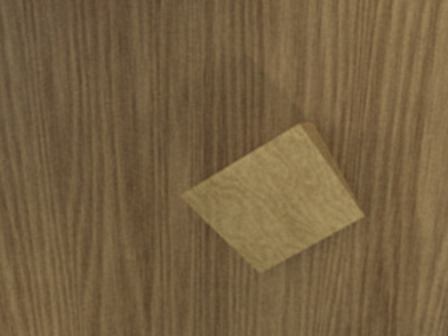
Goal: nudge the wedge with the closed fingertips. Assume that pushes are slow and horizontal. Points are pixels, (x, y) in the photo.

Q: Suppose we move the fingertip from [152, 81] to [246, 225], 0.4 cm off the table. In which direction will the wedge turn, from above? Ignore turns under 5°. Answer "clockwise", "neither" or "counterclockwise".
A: counterclockwise
